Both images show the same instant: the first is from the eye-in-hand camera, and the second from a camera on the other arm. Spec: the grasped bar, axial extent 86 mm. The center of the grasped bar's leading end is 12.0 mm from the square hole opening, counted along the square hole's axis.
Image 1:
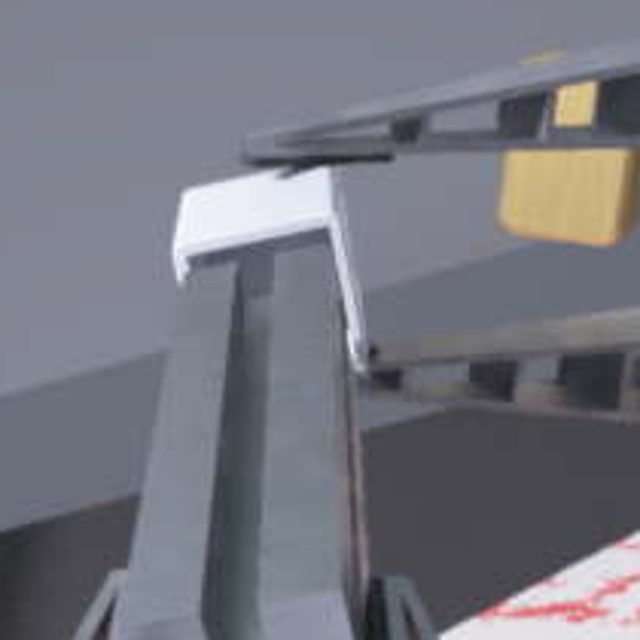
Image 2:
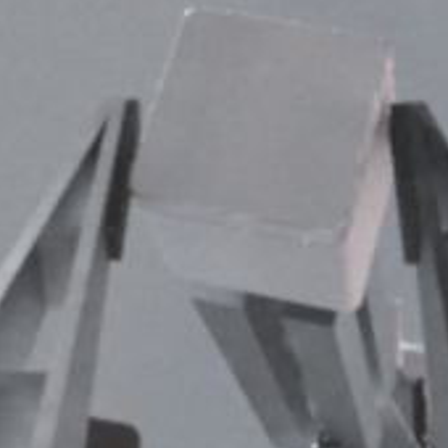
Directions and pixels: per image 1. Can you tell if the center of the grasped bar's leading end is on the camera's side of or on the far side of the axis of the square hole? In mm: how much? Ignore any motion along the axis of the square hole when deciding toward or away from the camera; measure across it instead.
2.3 mm to the camera's side
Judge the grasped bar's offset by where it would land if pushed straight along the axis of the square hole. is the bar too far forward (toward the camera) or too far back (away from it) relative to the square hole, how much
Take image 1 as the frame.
too far forward, 2.3 mm
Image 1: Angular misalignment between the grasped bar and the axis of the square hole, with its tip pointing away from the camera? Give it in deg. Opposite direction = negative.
-0.1
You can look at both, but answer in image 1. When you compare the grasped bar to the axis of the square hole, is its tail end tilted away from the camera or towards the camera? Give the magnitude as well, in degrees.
0.1 degrees away
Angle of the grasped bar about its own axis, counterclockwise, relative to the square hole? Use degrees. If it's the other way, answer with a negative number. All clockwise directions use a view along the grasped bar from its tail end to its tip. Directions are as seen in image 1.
0.0
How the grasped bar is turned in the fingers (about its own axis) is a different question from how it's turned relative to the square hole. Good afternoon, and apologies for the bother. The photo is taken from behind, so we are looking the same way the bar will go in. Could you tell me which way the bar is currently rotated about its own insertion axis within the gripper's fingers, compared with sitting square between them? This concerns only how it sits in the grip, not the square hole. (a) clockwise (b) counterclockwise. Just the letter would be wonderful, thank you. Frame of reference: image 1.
b
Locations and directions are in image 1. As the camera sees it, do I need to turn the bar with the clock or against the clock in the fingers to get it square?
with
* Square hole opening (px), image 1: (272, 309)
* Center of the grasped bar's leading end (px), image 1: (271, 326)
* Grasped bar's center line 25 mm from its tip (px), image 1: (267, 405)
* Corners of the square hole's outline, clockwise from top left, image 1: (185, 256), (329, 225), (355, 361), (219, 388)
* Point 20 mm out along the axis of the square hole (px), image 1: (270, 366)
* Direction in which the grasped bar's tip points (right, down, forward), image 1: [0.03, -0.59, 0.81]
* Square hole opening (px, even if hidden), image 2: (286, 207)
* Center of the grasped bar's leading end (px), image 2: (280, 243)
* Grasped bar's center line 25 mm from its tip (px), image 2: (300, 305)
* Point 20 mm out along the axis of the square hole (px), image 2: (303, 265)
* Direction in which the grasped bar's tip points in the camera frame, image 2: [-0.13, -0.41, -0.90]
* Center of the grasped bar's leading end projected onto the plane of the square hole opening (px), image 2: (268, 207)
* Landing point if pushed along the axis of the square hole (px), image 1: (272, 294)
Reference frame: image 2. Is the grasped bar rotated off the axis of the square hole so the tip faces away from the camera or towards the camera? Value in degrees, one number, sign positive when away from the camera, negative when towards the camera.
-0.4
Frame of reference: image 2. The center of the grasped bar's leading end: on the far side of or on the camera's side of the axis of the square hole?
Far side
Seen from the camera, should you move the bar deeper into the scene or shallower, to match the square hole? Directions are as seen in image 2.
Shallower
